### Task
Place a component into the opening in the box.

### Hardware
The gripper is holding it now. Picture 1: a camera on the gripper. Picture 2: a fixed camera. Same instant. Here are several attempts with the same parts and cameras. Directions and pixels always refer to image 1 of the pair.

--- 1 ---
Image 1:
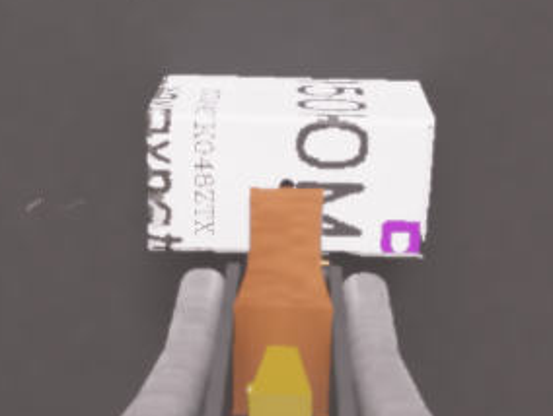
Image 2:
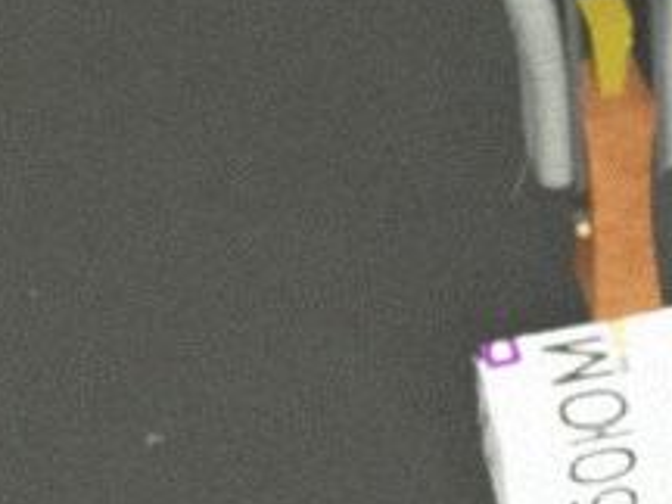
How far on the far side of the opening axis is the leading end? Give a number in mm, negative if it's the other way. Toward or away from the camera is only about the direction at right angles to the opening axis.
0.0
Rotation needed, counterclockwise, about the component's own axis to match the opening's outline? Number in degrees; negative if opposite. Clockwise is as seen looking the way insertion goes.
0
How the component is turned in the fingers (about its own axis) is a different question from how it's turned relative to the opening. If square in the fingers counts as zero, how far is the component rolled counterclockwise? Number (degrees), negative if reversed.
0
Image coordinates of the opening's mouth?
(286, 195)

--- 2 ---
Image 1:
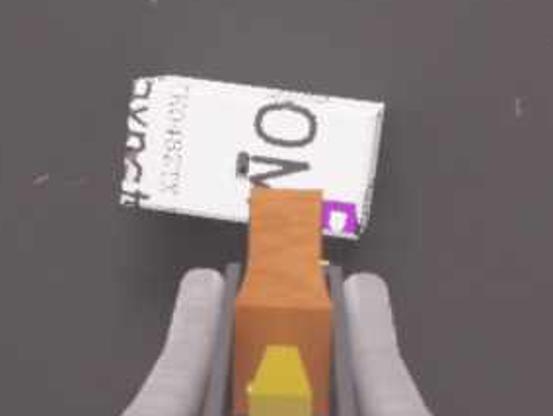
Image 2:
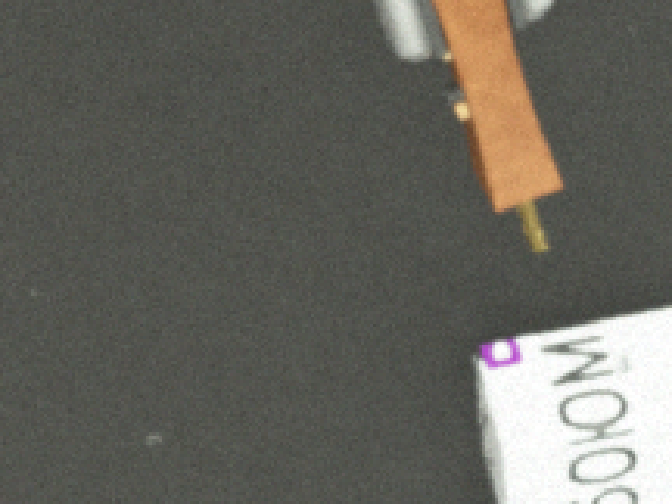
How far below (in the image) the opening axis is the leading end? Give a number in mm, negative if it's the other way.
2.3
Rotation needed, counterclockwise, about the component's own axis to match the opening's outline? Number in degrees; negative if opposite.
-5
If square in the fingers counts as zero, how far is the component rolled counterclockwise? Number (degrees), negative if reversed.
0
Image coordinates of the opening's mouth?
(242, 166)

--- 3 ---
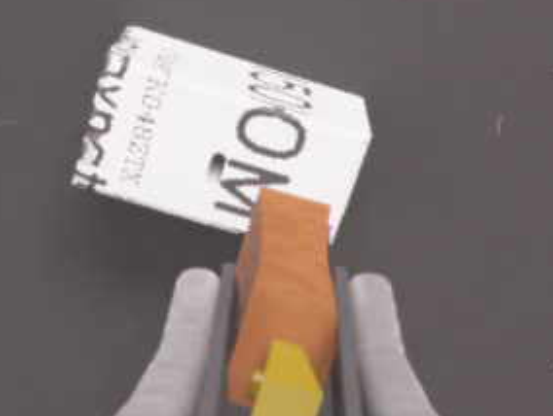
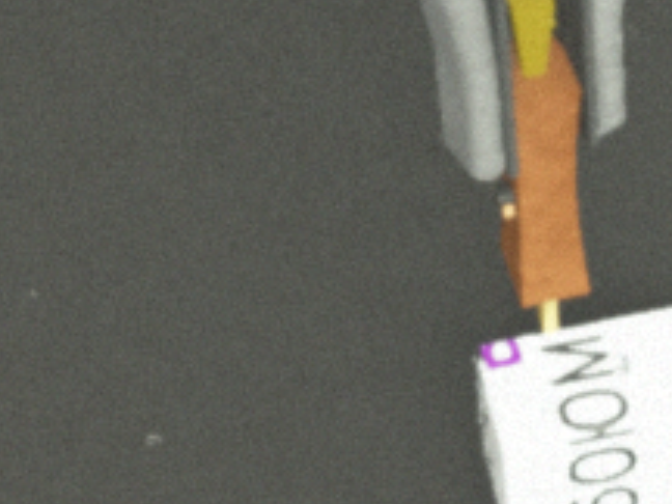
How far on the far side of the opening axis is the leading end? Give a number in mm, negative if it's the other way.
1.5
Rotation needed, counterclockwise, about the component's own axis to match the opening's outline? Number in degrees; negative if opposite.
-2
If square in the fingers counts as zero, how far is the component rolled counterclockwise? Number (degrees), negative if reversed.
-15
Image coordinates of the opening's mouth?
(215, 168)
